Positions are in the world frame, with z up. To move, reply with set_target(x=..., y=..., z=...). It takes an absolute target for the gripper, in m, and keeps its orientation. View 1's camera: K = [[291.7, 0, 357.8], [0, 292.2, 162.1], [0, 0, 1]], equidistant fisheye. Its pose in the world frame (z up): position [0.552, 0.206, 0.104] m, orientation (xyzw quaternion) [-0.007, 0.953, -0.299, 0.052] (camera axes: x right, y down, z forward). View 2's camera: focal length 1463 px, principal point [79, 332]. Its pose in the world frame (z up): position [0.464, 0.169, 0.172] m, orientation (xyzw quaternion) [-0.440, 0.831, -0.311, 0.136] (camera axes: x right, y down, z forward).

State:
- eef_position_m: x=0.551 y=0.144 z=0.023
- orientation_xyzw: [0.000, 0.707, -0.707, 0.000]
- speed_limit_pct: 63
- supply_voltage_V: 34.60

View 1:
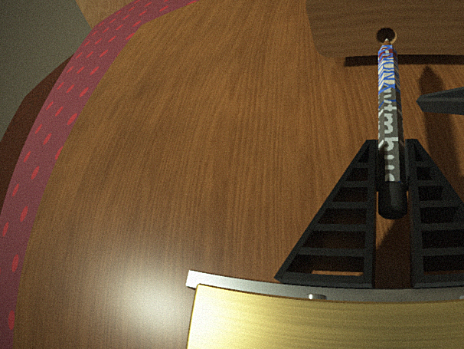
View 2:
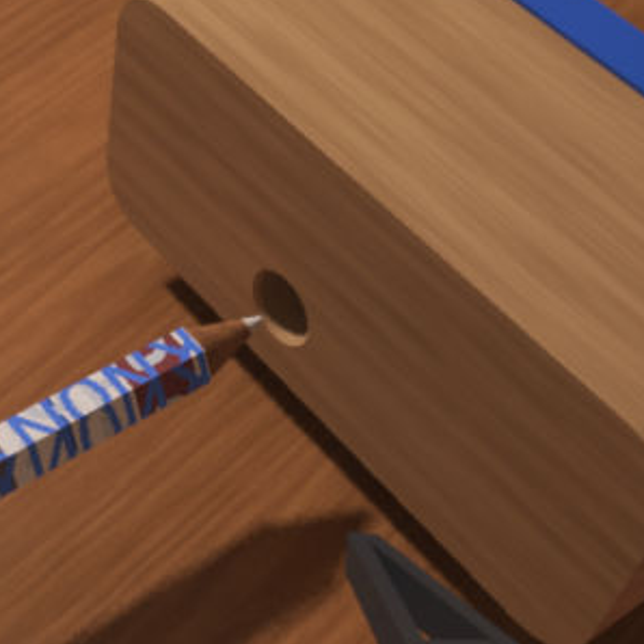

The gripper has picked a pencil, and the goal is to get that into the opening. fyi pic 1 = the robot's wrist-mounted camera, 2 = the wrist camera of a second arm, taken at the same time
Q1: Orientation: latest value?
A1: [0.000, 0.707, -0.707, 0.000]
